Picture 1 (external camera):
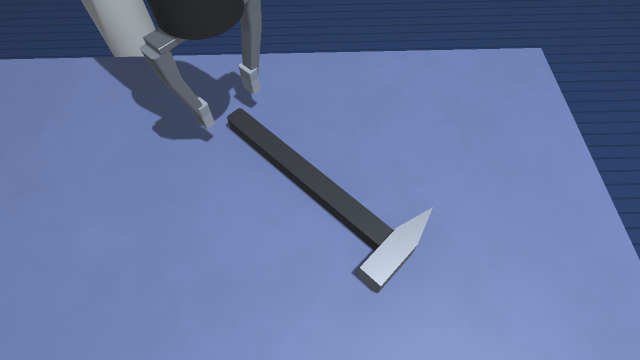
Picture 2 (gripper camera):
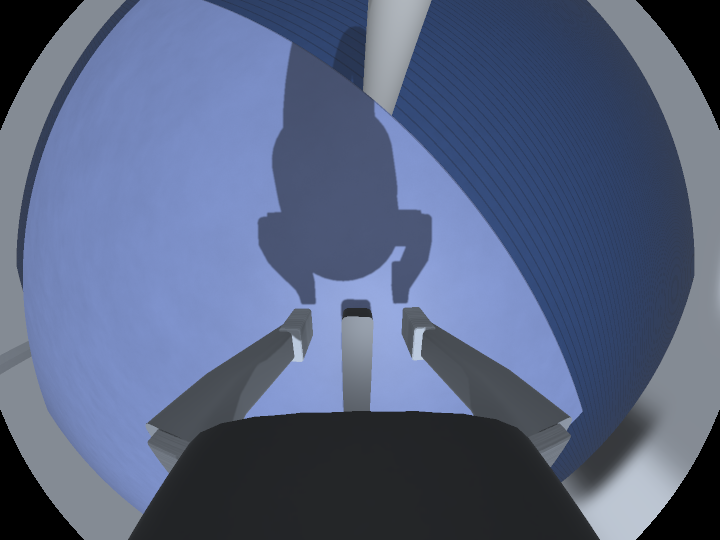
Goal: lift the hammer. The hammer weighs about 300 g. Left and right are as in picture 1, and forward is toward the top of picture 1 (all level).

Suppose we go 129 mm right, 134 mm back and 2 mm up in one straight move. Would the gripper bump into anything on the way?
No
